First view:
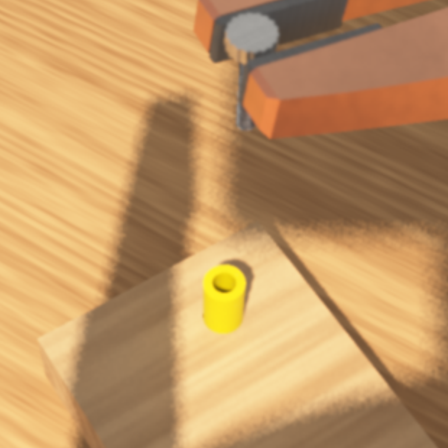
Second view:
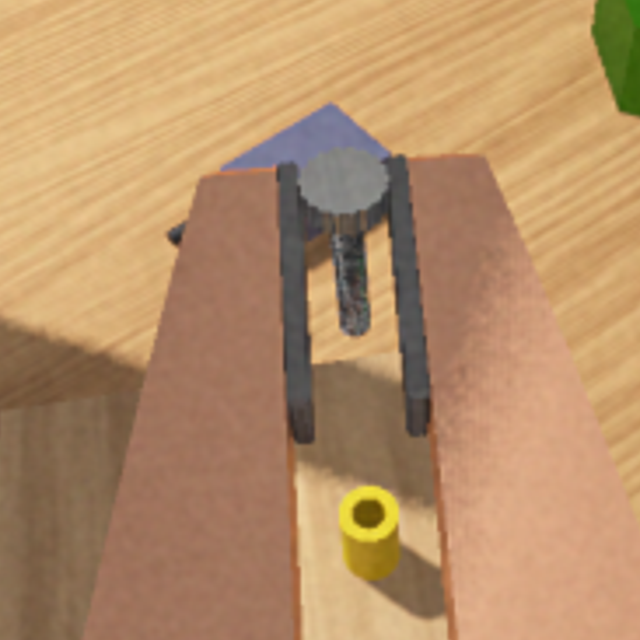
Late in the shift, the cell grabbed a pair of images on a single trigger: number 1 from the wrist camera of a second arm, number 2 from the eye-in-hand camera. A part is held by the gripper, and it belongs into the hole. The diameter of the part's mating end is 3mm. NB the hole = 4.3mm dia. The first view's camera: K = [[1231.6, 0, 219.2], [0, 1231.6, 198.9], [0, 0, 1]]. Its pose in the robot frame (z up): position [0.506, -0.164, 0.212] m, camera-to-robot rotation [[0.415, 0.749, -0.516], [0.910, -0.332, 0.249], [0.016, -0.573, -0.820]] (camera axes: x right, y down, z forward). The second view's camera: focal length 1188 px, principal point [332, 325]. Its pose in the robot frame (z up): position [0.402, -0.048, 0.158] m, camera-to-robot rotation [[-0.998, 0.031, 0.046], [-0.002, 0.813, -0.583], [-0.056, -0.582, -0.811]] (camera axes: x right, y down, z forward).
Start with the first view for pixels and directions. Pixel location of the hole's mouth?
[224, 282]
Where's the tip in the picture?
[246, 123]
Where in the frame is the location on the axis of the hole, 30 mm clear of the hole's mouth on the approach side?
[227, 183]
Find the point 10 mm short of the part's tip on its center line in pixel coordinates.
[248, 79]
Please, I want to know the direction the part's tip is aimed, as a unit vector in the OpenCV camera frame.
[-0.02, 0.57, 0.82]
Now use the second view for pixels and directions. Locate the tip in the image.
[355, 325]
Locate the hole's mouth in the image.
[368, 513]
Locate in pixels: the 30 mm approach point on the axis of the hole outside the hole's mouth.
[359, 380]
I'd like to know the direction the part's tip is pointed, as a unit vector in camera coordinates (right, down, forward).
[0.06, 0.58, 0.81]
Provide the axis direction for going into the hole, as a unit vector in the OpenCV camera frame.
[0.06, 0.58, 0.81]
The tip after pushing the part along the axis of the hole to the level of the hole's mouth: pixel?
[369, 533]
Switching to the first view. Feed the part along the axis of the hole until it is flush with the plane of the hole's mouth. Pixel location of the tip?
[237, 277]
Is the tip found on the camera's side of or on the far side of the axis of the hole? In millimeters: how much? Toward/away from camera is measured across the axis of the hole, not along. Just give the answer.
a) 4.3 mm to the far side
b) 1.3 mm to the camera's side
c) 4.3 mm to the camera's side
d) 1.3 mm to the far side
d
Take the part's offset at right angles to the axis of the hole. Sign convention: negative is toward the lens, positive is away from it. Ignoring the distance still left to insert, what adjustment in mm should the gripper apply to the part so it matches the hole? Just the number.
-1.3
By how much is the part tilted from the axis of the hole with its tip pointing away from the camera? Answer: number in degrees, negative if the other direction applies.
0
